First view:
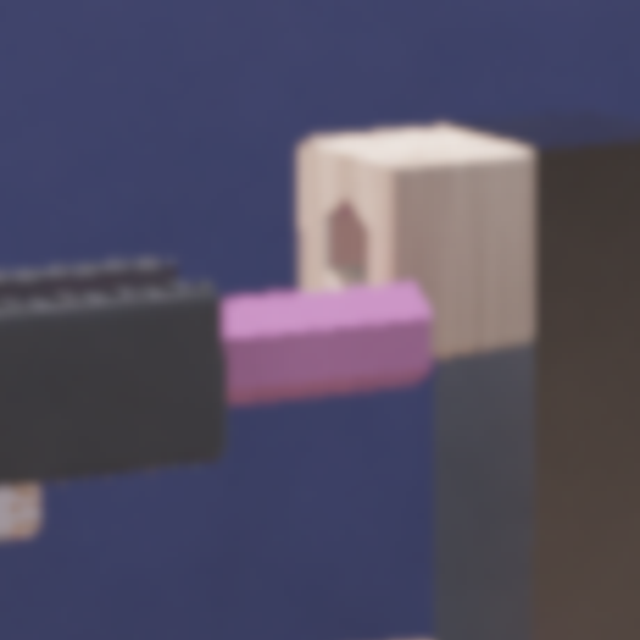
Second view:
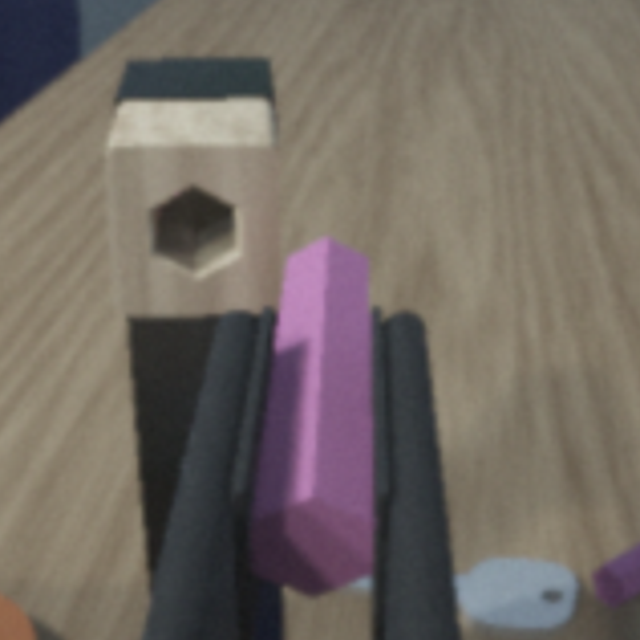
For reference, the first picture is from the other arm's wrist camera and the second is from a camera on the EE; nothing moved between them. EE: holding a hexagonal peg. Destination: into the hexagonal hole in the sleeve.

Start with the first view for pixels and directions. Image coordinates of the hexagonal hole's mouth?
(346, 250)

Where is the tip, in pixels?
(413, 332)

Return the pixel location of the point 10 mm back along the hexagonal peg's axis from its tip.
(308, 344)

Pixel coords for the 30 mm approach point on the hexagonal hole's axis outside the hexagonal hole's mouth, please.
(43, 284)

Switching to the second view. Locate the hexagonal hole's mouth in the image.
(194, 232)

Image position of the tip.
(328, 278)

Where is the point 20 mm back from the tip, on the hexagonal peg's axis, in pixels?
(322, 379)

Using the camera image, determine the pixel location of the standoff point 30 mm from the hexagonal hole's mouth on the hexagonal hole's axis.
(186, 386)

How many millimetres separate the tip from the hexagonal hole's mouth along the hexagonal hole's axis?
0.6 mm

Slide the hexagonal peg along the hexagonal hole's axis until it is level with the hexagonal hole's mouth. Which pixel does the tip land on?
(327, 275)

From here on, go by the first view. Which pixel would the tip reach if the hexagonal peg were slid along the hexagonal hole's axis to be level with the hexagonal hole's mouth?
(419, 332)

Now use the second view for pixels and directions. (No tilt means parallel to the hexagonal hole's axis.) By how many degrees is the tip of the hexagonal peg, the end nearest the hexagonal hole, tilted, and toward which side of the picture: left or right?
6° to the right

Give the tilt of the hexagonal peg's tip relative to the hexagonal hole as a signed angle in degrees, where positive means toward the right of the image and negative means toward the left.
+6°

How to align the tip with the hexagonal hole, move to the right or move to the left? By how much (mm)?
12.8 mm left

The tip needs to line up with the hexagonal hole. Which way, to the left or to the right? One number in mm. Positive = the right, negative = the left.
-12.8

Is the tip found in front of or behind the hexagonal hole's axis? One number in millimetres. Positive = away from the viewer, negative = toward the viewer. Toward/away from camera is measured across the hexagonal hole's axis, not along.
+5.9

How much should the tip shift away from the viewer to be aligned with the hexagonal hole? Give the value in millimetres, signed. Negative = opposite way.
-5.9

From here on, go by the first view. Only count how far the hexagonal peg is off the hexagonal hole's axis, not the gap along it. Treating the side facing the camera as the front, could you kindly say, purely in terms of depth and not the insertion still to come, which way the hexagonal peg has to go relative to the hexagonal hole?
Toward the back

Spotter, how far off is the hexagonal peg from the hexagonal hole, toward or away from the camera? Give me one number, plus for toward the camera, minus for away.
+11.5 mm
